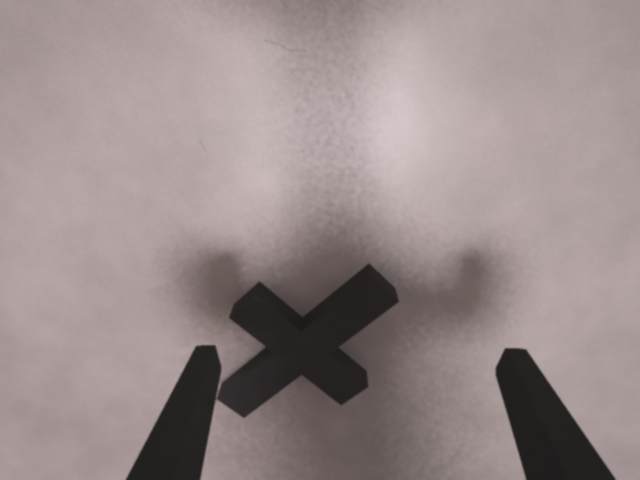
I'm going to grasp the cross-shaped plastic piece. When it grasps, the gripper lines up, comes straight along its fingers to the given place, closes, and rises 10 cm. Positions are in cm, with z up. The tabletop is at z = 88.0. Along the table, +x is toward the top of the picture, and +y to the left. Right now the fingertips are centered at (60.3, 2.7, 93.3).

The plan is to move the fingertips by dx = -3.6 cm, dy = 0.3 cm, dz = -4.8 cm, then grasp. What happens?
It's held firmly, and lifts cleanly.

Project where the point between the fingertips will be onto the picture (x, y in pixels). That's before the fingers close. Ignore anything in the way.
(342, 347)

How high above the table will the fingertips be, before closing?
0.5 cm
